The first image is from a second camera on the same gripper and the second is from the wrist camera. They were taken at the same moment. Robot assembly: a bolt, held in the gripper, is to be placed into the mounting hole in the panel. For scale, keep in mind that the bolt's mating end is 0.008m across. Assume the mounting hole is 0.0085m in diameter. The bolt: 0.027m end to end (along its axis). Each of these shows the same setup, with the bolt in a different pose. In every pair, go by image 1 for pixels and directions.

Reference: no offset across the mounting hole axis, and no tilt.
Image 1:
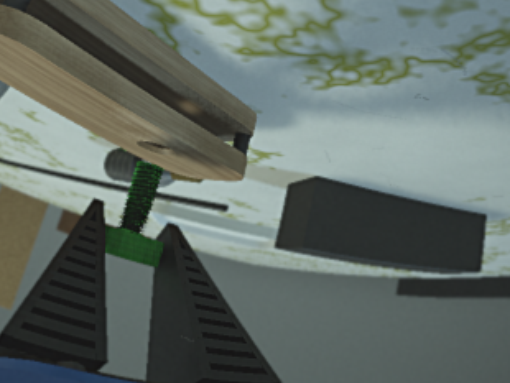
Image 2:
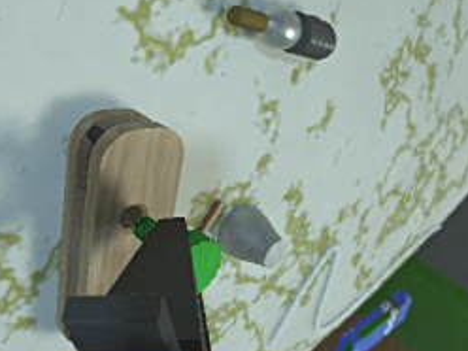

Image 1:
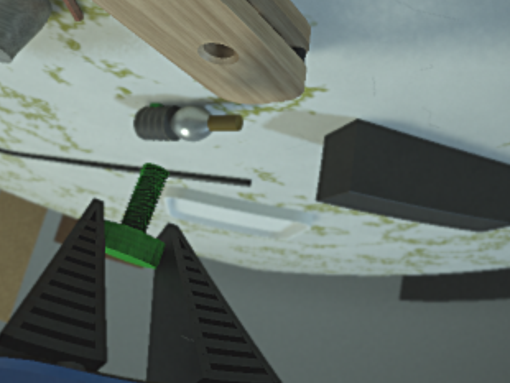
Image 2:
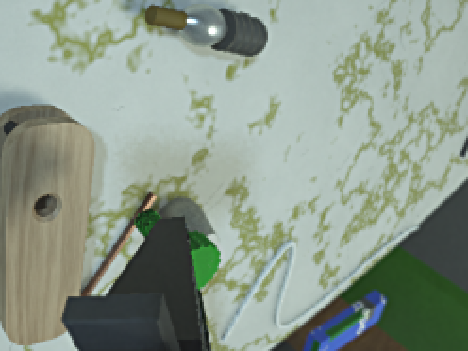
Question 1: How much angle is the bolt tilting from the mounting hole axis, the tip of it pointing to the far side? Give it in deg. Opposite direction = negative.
+4.5
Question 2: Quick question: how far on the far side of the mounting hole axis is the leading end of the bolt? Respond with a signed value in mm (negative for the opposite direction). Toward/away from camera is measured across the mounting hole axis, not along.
+19.5
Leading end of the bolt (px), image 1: [156, 168]
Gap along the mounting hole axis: 29.3 mm

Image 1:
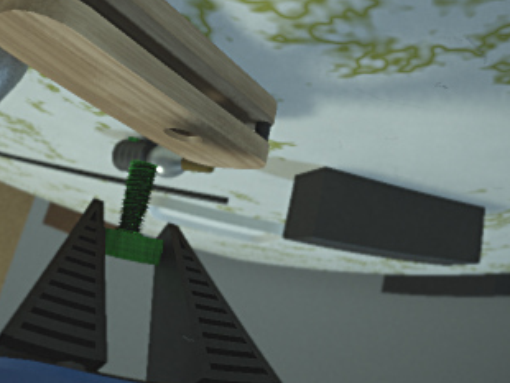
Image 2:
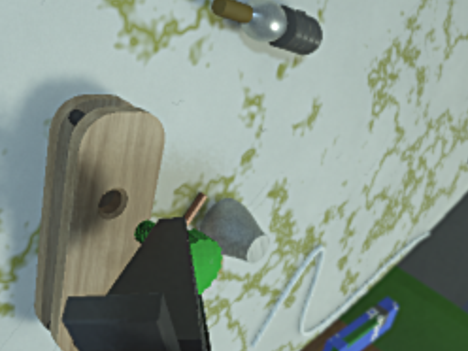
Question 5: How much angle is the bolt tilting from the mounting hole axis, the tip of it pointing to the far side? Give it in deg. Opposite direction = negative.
-1.5
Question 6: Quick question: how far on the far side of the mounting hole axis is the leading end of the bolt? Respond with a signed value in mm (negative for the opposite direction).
+0.4
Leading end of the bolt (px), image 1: [144, 163]
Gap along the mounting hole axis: 10.6 mm

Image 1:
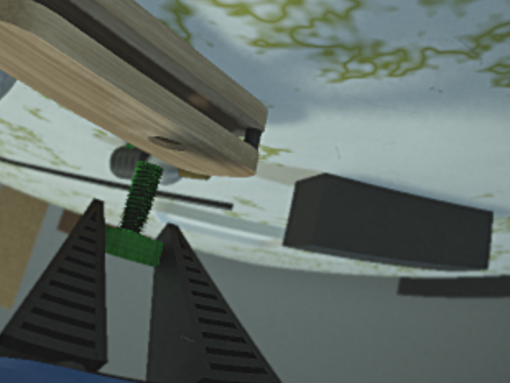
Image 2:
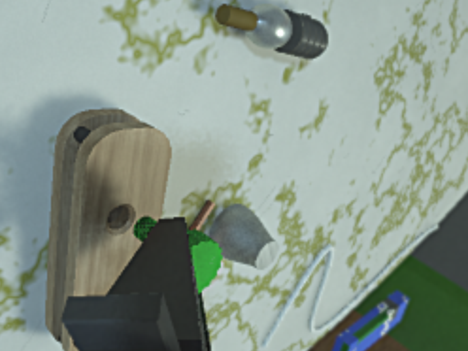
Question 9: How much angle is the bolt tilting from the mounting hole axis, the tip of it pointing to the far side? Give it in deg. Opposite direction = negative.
0.0
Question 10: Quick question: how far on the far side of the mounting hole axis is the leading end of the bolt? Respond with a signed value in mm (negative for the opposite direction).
+3.1
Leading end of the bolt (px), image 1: [150, 165]
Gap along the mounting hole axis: 6.6 mm

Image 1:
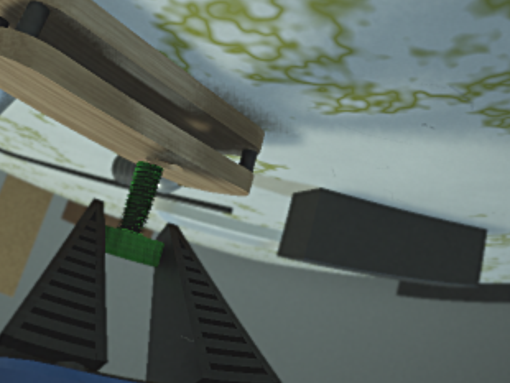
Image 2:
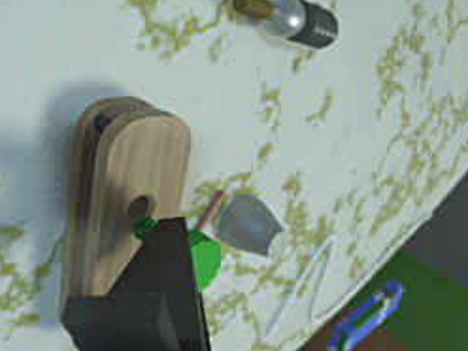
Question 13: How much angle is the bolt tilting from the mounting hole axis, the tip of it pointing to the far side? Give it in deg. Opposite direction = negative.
+1.4
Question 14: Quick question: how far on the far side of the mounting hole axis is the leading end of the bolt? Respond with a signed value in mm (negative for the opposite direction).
-3.3
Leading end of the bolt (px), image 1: [150, 165]
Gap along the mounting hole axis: 2.2 mm

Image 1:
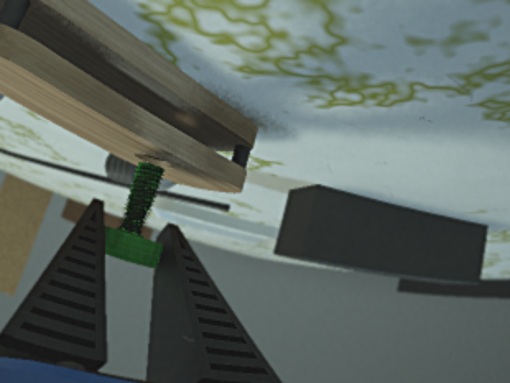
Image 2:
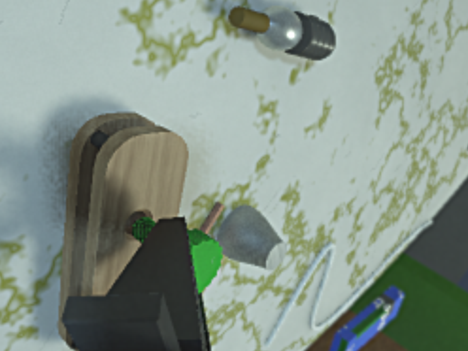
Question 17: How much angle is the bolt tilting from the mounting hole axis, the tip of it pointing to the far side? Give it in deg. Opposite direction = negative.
-0.3
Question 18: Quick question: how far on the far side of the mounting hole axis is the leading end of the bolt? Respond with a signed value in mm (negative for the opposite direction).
0.0
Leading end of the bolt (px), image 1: [151, 166]
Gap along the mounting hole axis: 1.6 mm
